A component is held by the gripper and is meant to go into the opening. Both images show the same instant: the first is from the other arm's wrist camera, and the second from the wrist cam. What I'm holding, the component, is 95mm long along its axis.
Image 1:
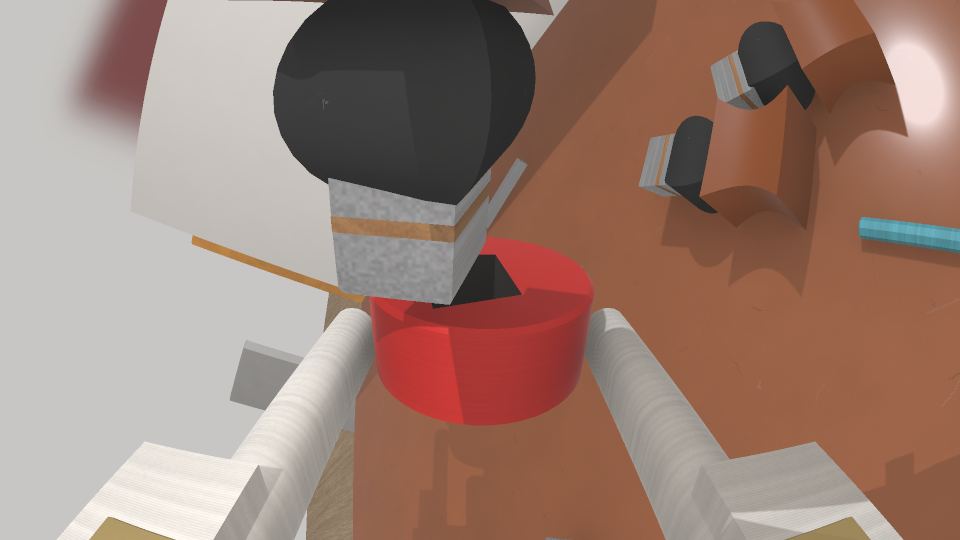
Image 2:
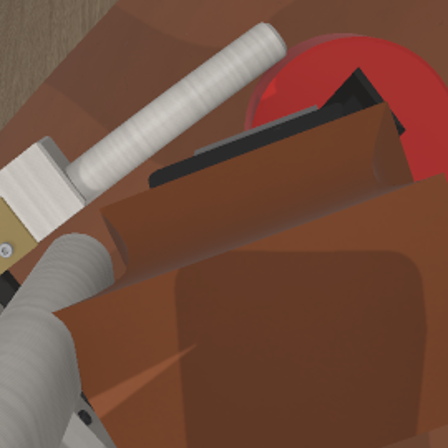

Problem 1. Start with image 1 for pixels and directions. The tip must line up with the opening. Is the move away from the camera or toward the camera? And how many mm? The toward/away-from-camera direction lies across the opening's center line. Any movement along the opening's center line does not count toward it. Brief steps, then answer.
Image 1: tip at (421, 264), opening at (466, 275)
Image 2: tip at (270, 163), opening at (346, 138)
Let g be the gap along the axis, d the offset away from image 1's camera, and s the offset to the right in image 1
s ≈ -10.6 mm
In image 1 it looks 2.0 mm out along the axis: 0.91 g + 0.41 d + 0.02 s = 2.0
In image 2 it looks 18.0 mm across the axis (down is positive): -0.99 d + 0.14 s = 18.0
Solving: g = 11.3 mm, d = -19.7 mm
So: away, 19.7 mm
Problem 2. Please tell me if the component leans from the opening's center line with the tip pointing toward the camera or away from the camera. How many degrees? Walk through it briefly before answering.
If it were straight, the component would be seen about 67° from end-on
It's seen about 61° from end-on
Its tail end leans 67 - 61 = 6° toward the camera, so its tip points away from the camera
So: away, 6°
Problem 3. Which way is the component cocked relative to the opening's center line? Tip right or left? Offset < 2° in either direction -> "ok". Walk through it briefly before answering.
Tip at (421, 264)
50 mm back along its center line: (426, 16)
If it were straight, that would be at (421, 19)
The difference has a component of 6.7 px right
At about 5.5 px/mm, that's 6.7 / 5.5 = 1.2 mm
Its tail end leans asin(1.2 / 50) = 1° that way, so its tip points left
So: ok
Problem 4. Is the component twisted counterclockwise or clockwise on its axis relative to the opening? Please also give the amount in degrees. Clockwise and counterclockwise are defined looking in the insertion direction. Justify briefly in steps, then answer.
Across its tip, its midline runs from (378, 256) to (467, 273)
Matched to the opening, that would run from (373, 267) to (468, 262)
So it's rolled about 27° clockwise
So: clockwise, 27°
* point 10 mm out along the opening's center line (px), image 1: (467, 239)
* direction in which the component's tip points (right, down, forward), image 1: [-0.06, 0.87, 0.50]
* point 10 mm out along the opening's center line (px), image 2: (353, 145)
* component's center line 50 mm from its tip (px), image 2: (275, 239)
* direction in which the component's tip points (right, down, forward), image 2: [-0.02, -0.32, 0.95]
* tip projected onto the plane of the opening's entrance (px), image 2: (266, 155)
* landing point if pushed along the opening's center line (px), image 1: (423, 311)
